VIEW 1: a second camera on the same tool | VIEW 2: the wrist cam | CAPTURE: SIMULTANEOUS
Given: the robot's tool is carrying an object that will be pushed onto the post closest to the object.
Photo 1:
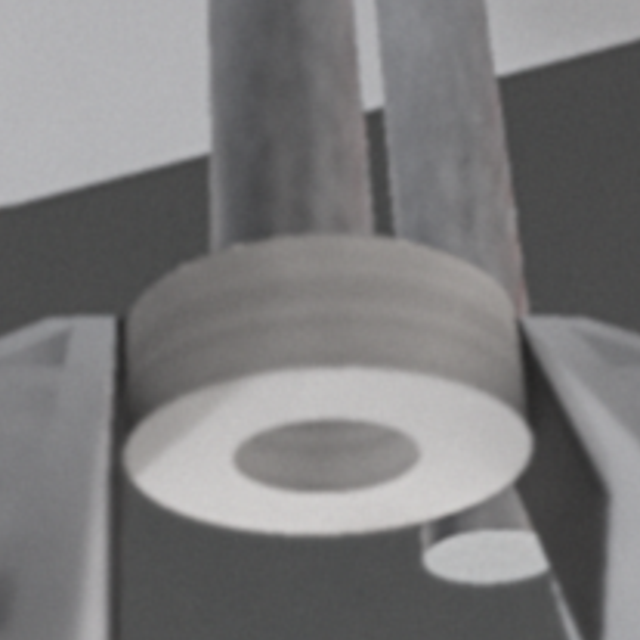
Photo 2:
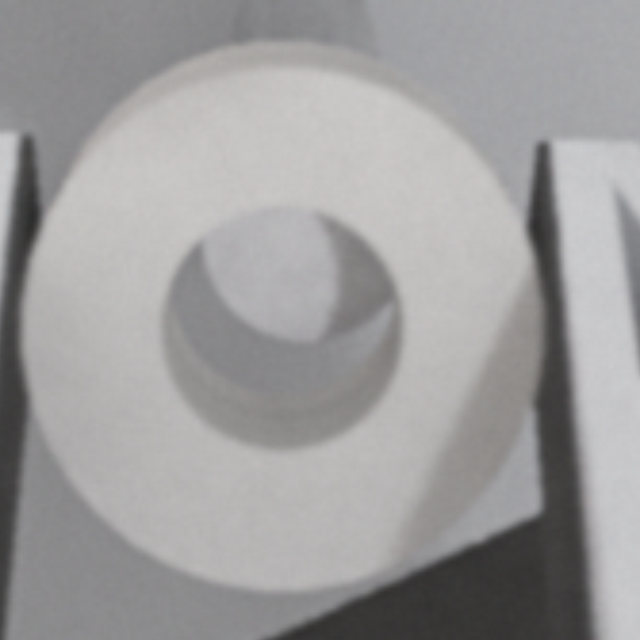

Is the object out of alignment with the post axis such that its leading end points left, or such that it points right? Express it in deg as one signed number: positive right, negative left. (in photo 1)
0

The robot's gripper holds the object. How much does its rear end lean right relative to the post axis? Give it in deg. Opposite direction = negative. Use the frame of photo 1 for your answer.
0

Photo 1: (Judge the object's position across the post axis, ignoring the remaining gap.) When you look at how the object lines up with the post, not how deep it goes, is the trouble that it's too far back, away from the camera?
No

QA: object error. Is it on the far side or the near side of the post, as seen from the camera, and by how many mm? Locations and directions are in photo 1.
Near side, 2 mm

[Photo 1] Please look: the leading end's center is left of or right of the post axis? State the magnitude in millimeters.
1 mm right

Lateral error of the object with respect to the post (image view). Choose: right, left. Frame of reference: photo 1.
Right

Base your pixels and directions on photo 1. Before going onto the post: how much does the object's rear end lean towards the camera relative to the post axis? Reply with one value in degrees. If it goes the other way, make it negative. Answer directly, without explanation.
-1
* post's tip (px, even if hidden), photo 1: [297, 337]
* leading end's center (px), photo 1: [319, 327]
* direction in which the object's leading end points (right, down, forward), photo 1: [0.00, -0.80, 0.59]
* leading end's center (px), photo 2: [283, 280]
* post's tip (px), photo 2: [307, 236]
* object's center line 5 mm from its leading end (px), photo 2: [282, 314]
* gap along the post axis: 0 mm
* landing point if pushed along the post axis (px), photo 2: [283, 278]
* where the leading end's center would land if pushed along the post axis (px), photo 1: [318, 320]
